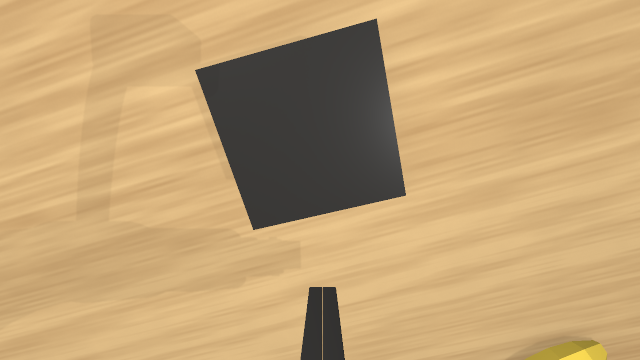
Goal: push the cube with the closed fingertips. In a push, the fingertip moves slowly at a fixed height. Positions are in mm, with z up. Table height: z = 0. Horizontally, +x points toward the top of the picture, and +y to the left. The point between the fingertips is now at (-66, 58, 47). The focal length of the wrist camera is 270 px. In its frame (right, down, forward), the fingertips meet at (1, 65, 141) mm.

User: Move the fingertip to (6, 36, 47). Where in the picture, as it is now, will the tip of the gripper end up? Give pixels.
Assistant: (371, 170)

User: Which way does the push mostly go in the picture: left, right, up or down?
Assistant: up

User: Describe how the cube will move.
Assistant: It slides, and turns counterclockwise by about 20° (seen from above).

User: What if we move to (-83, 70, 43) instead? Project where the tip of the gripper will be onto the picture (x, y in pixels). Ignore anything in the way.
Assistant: (300, 324)

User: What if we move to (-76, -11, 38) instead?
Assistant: (445, 307)

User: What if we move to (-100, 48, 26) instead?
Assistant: (337, 323)

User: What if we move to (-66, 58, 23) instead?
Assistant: (322, 274)

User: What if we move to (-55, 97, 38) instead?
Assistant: (250, 275)
